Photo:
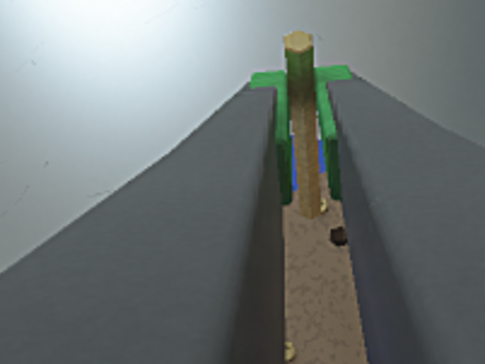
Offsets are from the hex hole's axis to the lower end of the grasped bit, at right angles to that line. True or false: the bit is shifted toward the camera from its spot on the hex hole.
False
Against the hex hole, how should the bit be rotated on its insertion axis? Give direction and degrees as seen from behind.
Clockwise 16°
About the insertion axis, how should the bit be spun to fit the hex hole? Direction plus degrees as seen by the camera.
CW 16°
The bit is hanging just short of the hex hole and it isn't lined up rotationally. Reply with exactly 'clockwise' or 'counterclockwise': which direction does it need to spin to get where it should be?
clockwise
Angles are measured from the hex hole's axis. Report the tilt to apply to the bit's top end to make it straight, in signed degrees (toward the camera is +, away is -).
-2°
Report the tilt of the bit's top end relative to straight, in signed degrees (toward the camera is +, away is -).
+2°
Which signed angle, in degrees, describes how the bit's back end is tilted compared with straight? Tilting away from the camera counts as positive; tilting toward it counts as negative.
-2°
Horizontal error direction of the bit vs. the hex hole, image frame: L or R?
L
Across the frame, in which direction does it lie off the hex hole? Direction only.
left
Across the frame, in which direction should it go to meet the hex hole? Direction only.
right
